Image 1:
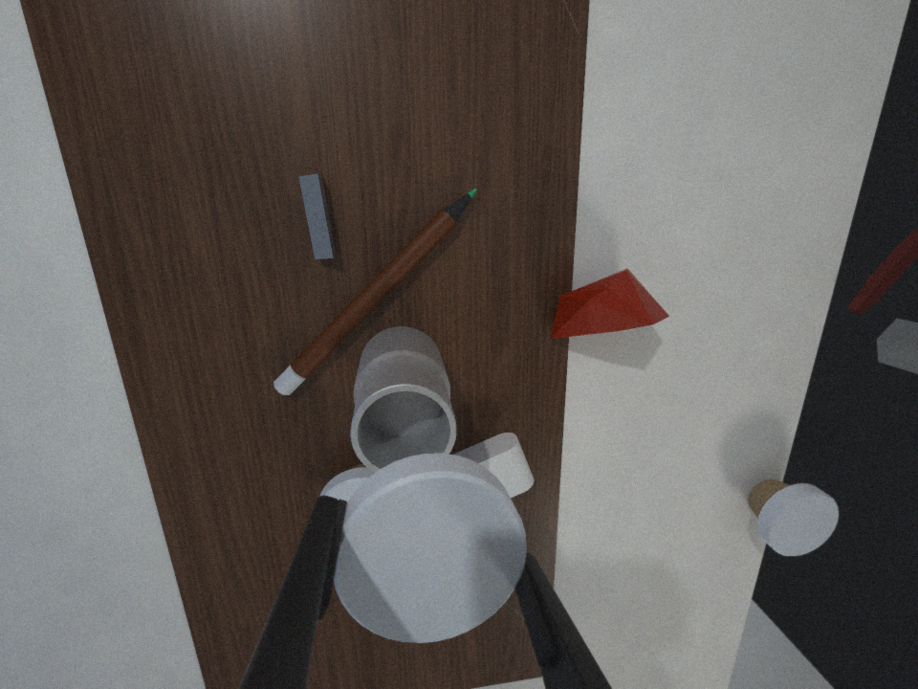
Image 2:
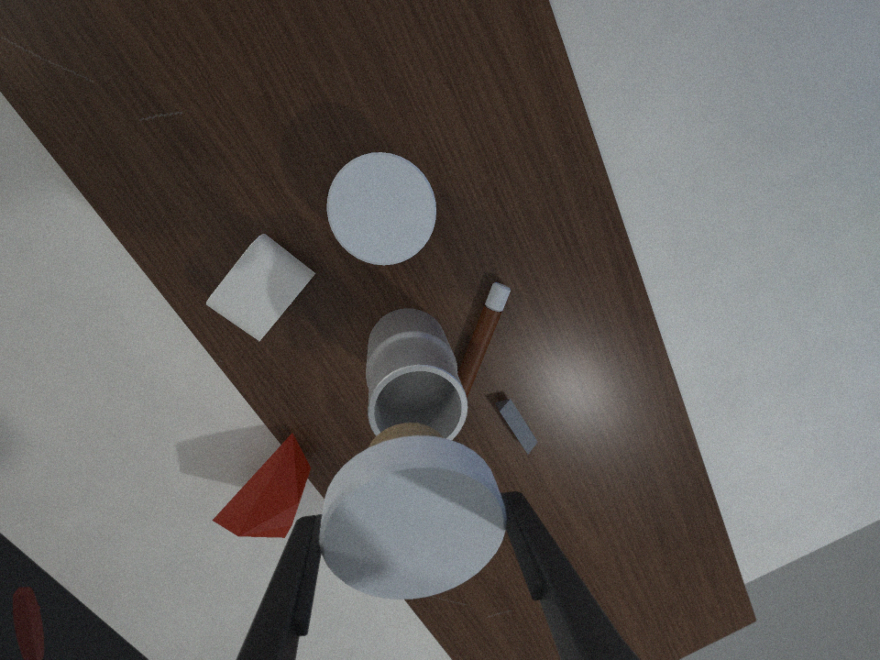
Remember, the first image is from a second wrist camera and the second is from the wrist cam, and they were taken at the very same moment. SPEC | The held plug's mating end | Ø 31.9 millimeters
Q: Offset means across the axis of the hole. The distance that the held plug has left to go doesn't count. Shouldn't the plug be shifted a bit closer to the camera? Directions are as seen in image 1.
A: Yes
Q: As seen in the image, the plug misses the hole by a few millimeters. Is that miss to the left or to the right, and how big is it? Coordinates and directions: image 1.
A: To the right, 4.3 mm
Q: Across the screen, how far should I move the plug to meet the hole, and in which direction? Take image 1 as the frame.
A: 4.3 mm to the left
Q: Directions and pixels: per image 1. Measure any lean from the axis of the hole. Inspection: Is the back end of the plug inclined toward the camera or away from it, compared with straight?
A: The back end is inclined 5° toward the camera.
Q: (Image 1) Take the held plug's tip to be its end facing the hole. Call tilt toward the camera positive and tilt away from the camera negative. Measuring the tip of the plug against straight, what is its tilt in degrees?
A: -5°
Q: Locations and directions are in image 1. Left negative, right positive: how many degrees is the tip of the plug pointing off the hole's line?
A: -2°
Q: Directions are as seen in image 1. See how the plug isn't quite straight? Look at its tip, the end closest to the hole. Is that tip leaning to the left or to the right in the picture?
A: Left
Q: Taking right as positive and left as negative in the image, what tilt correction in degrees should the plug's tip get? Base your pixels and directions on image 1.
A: 2°
